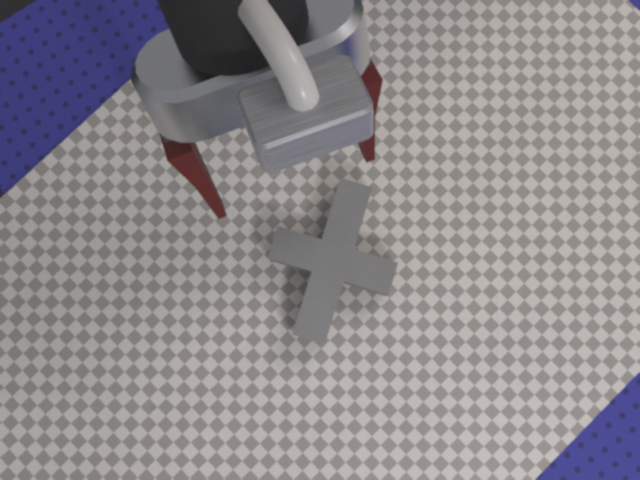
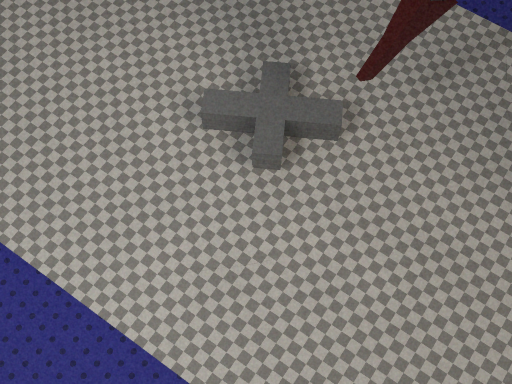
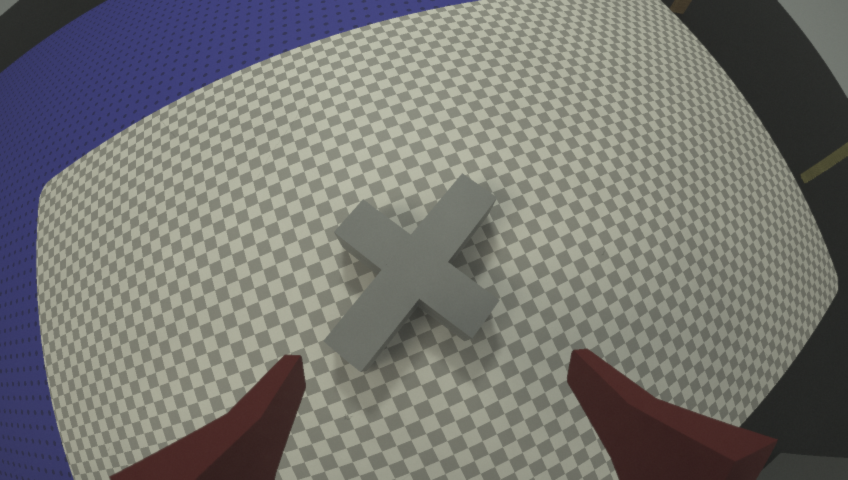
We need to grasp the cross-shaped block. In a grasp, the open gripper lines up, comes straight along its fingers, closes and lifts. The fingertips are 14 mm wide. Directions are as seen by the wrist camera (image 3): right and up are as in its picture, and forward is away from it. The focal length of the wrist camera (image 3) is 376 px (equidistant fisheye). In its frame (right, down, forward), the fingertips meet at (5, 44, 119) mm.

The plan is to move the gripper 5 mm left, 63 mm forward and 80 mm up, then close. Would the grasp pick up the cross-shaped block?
No
